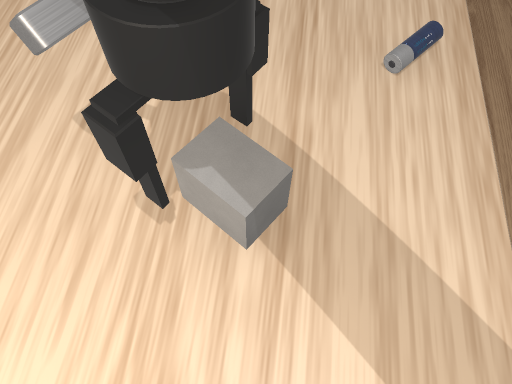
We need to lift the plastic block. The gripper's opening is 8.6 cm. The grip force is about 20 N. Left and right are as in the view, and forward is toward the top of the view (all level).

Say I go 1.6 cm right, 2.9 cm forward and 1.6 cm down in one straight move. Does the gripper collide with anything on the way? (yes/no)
yes
